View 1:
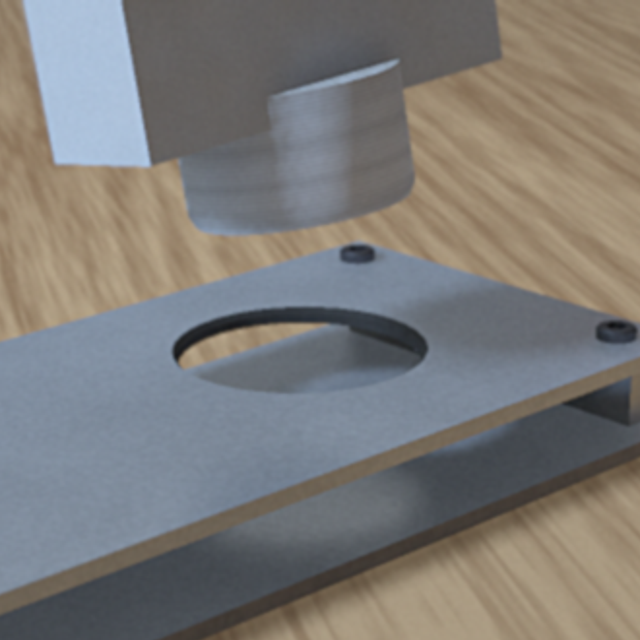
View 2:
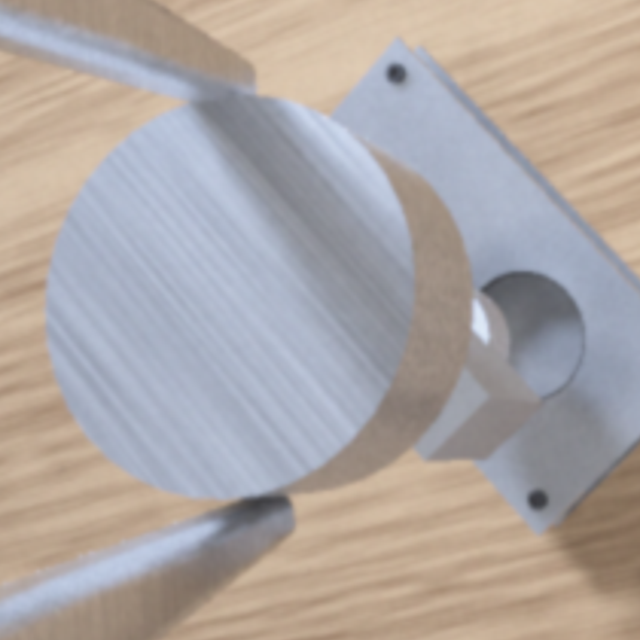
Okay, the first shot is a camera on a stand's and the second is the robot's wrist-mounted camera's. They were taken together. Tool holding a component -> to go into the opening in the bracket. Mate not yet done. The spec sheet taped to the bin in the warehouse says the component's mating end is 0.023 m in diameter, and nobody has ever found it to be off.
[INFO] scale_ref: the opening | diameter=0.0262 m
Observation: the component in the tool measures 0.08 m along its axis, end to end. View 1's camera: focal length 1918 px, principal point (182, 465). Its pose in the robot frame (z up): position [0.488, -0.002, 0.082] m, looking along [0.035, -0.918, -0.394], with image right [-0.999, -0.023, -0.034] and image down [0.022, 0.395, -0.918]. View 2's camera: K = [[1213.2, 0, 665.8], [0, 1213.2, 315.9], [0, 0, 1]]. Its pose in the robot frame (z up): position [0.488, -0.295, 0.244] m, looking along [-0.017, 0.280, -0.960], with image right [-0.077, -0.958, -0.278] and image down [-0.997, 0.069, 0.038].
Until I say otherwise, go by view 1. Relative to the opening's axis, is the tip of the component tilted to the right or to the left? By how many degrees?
Right, 8°
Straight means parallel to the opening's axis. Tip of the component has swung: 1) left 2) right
2
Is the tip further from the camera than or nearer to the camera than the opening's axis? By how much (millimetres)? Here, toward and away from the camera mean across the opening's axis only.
Nearer, 6.8 mm
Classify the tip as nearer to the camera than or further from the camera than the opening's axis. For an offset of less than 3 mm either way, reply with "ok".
Nearer
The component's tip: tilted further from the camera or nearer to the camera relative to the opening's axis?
Nearer
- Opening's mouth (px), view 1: (299, 347)
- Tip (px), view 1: (302, 207)
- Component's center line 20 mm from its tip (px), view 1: (271, 5)
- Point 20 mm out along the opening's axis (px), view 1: (297, 164)
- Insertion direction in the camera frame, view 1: [0.03, 0.92, 0.39]
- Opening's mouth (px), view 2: (522, 337)
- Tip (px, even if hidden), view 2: (455, 345)
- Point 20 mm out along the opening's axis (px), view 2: (481, 342)
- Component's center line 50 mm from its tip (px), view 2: (334, 318)
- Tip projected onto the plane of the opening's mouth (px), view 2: (492, 340)
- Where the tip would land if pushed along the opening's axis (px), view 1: (304, 369)
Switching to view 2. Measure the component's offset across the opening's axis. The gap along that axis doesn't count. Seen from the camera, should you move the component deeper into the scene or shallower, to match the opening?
Shallower
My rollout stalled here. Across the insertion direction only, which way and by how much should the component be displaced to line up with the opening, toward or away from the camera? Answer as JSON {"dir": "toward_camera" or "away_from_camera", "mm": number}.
{"dir": "toward_camera", "mm": 6.8}
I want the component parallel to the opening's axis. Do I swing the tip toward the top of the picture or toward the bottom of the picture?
Up
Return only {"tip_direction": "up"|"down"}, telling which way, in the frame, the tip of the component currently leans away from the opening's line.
{"tip_direction": "down"}
